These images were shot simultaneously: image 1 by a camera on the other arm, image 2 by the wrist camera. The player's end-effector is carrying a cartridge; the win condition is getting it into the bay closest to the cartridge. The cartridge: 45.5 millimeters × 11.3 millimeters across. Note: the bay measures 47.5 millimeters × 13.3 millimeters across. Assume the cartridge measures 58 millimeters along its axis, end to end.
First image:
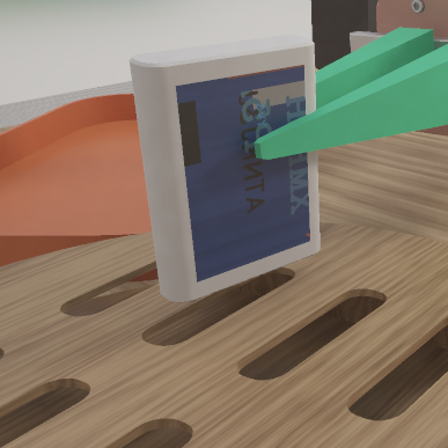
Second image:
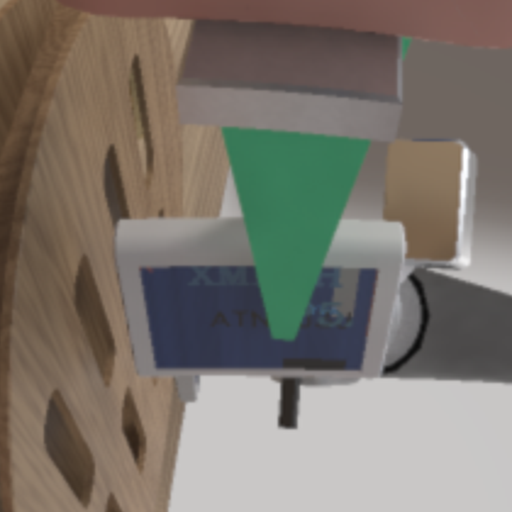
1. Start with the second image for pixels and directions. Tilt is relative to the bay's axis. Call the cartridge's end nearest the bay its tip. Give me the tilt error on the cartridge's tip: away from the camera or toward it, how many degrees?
Toward the camera, 2°

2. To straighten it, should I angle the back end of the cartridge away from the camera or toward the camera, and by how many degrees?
Toward the camera, 2 degrees

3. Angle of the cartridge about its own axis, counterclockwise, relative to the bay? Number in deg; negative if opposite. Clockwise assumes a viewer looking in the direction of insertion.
-11

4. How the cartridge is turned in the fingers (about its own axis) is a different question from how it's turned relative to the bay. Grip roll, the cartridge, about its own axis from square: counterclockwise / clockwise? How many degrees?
clockwise, 11°

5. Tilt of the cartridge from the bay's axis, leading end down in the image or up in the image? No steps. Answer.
down

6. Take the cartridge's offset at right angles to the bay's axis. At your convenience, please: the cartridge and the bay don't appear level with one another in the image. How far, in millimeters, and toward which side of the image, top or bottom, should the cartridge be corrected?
Toward the bottom, 6 mm

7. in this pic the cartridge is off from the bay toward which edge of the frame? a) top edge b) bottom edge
a

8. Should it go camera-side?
No.

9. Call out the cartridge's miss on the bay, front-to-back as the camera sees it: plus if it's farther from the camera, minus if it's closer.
-4 mm
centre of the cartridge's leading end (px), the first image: (245, 270)
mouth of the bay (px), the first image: (224, 302)
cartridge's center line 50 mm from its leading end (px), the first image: (230, 82)
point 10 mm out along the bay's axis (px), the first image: (218, 267)
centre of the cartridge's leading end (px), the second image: (127, 303)
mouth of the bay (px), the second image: (97, 326)
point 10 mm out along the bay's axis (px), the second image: (139, 329)
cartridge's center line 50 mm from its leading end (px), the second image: (353, 304)
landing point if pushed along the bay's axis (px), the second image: (95, 301)
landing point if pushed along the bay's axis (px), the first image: (249, 295)

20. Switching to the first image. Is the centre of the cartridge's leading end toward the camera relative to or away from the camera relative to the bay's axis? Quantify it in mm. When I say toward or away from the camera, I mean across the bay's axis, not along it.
away, 2 mm

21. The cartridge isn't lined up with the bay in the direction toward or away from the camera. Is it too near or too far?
Too far

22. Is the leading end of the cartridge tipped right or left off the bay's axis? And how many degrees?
left, 4°

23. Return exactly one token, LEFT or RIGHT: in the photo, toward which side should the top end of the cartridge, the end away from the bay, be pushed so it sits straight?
LEFT
